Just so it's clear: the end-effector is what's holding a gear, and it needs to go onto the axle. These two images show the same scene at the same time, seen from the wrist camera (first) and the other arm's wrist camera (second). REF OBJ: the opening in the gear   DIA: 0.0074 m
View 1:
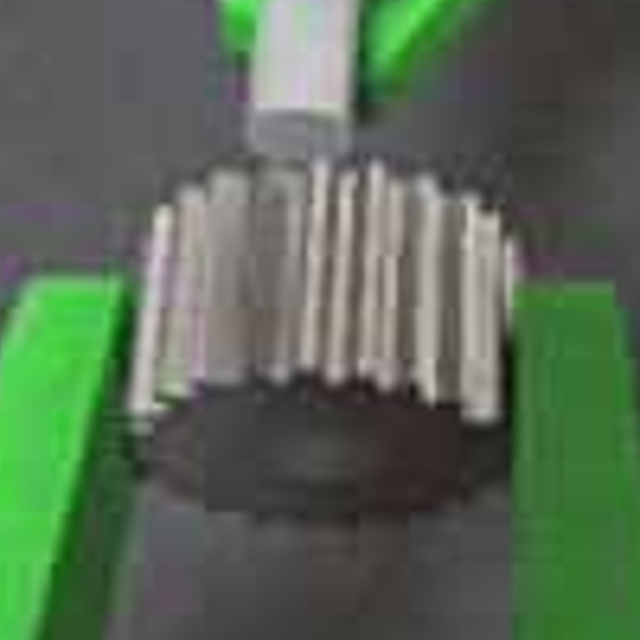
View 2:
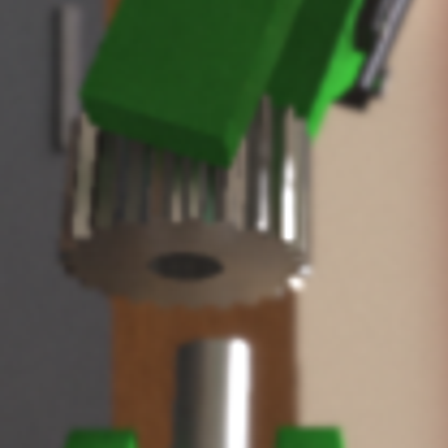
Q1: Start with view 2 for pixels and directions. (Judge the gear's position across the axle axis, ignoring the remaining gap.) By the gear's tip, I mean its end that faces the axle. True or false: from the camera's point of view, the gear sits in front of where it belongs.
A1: True

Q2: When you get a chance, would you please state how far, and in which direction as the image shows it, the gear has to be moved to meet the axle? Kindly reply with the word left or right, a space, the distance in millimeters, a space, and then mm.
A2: right 2.9 mm
